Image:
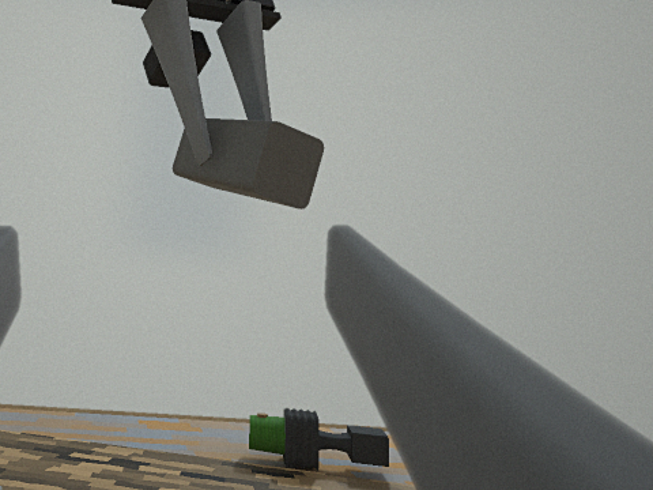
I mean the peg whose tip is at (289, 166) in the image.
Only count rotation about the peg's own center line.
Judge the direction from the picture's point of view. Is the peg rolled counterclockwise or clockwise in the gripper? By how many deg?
15 degrees clockwise
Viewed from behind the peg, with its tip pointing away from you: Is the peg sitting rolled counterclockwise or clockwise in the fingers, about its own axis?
counterclockwise
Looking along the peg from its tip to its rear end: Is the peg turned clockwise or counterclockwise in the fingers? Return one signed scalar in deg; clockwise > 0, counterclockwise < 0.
15
